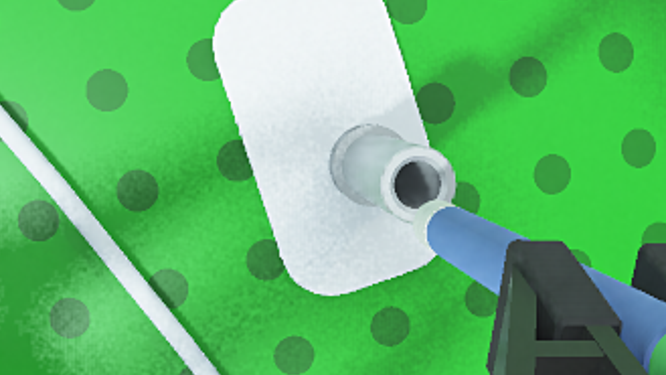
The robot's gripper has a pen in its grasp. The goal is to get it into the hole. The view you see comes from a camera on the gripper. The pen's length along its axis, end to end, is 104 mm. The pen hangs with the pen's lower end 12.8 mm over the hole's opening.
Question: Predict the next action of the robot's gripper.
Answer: Move the pen 5.4 mm up in the image. Then slide it straight in.
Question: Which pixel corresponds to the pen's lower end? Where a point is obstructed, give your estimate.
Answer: (435, 223)
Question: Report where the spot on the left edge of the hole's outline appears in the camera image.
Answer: (395, 185)
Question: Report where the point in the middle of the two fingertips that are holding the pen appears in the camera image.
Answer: (589, 306)
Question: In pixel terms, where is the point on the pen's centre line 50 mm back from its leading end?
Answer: (529, 276)
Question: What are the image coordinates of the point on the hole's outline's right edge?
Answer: (442, 185)
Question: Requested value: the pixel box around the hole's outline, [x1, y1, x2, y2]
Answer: [395, 161, 442, 209]
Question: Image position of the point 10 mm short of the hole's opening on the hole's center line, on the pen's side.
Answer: (431, 190)
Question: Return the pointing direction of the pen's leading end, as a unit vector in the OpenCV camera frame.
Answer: [-0.01, -0.17, 0.99]
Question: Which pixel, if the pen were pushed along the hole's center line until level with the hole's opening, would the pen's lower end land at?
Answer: (418, 214)
